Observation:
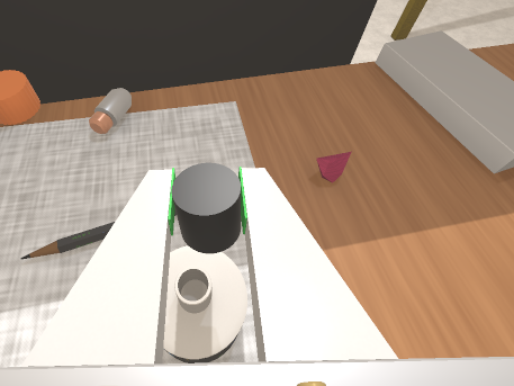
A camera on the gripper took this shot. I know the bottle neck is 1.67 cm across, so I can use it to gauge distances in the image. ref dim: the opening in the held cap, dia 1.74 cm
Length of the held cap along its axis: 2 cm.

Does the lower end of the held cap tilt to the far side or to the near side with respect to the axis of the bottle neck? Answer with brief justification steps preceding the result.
If it were straight, the held cap would be seen about 24° from end-on
It's seen about 34° from end-on
Its top leans 34 - 24 = 10° to the far side, so its lower end points to the near side
Answer: near side
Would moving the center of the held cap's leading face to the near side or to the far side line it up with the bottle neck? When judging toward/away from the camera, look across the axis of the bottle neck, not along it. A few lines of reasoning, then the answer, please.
Lower end at (210, 226), bottle neck at (193, 284)
Gap along the axis ≈ 45.3 mm
Pushed straight on, it lands at (210, 267)
Its miss has a component of 14.9 px to the far side
Scale that way ≈ 2.3 px/mm
Offset = 14.9 / 2.3 = 6.5 mm
Answer: near side
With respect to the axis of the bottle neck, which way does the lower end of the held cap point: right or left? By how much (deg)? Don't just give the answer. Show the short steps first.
Lower end at (210, 226)
20 mm back along its center line: (206, 188)
If it were straight, that would be at (210, 198)
The difference has a component of 3.5 px left
At about 3.39 px/mm, that's 3.5 / 3.39 = 1.0 mm
Its top leans asin(1.0 / 20) = 3° that way, so its lower end points right
Answer: 3° right
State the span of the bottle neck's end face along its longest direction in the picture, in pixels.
40
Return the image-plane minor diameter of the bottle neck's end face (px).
37
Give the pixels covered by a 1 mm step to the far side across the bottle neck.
2.4
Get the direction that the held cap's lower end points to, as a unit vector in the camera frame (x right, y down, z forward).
[0.08, 0.74, 0.67]
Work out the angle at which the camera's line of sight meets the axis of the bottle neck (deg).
15
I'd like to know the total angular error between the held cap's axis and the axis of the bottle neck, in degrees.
11
